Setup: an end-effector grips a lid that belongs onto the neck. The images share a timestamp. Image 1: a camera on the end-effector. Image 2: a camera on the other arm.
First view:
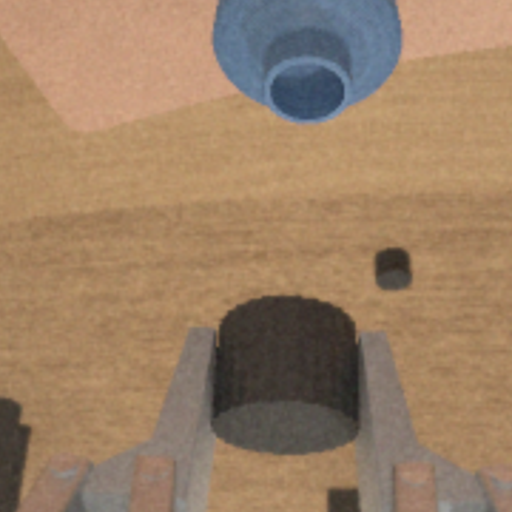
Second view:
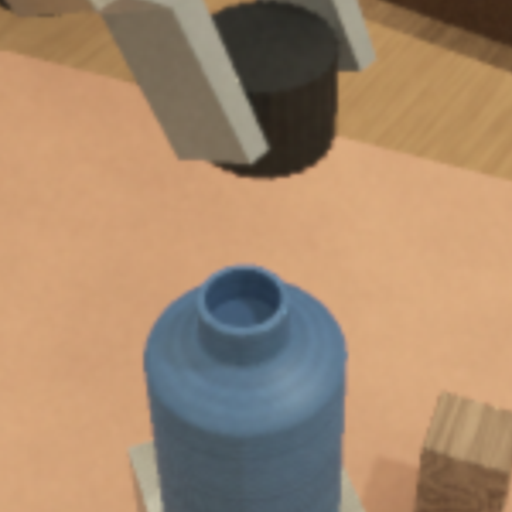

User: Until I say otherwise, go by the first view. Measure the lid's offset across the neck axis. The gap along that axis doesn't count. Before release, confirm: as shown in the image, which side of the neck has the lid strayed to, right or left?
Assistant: Left
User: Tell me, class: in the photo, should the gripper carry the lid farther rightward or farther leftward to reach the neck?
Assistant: It should carry it farther rightward.
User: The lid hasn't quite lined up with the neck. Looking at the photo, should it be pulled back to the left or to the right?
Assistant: It should be pulled back to the right.
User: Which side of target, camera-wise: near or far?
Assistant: Far.
